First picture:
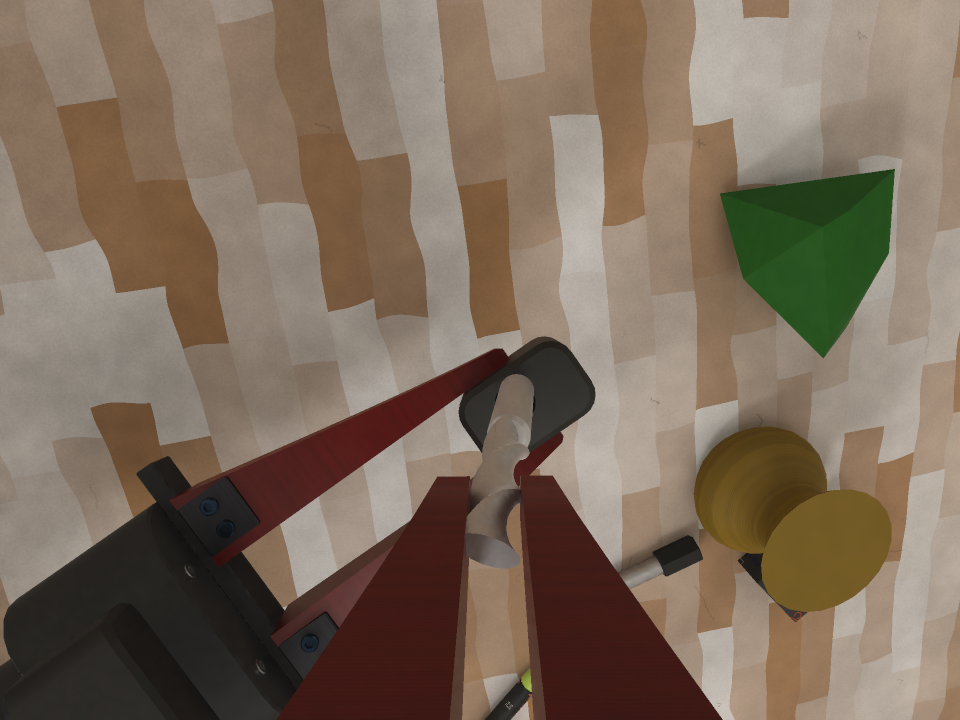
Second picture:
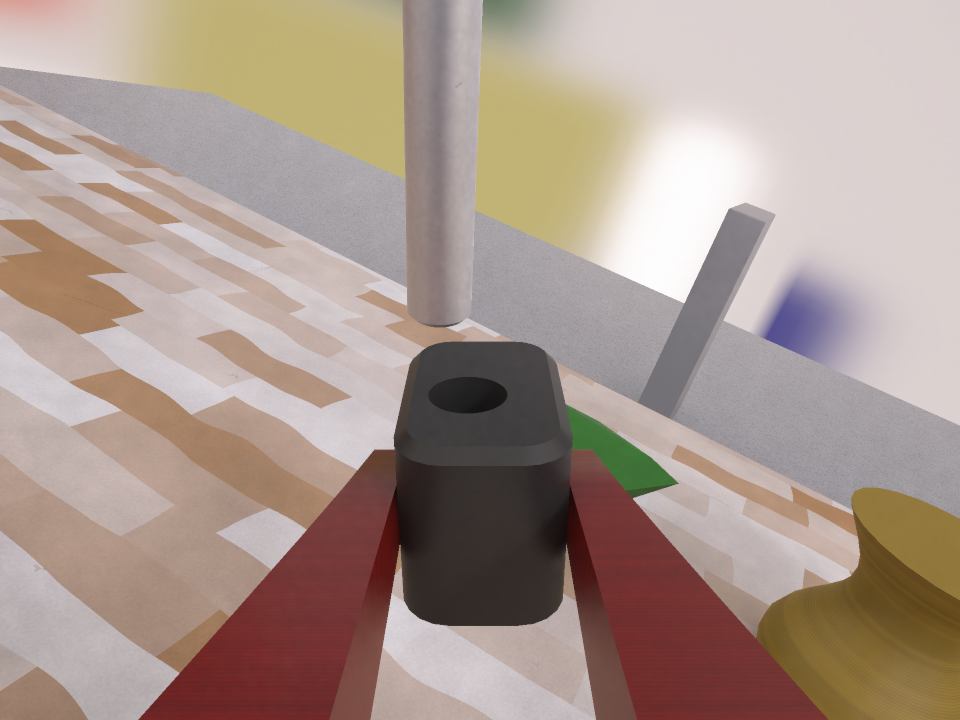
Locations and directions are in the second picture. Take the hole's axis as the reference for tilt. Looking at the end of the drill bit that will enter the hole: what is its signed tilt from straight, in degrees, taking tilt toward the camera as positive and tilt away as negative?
-7°
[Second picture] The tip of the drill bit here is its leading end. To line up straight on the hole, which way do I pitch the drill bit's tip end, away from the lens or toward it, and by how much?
Toward the lens, 7°
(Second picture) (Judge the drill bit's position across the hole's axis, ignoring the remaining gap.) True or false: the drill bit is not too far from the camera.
False
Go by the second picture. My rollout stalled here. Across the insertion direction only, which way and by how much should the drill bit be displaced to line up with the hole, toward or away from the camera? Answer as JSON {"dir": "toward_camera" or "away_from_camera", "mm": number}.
{"dir": "toward_camera", "mm": 3}
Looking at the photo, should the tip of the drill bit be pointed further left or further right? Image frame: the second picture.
It should be pointed further right.
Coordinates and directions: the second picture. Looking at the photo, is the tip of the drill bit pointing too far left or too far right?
It's pointing too far left.
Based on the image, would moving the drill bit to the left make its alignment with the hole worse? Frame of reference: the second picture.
Yes
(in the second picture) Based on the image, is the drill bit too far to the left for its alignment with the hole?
Yes
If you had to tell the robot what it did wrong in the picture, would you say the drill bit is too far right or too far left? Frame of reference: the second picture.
I'd say it's too far left.
